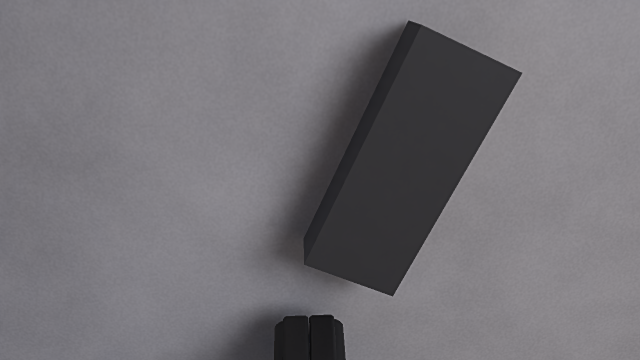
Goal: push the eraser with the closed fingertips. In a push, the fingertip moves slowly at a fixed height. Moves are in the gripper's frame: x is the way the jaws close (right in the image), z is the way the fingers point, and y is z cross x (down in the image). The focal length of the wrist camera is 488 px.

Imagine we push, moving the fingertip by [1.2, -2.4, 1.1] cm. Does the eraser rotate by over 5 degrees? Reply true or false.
false
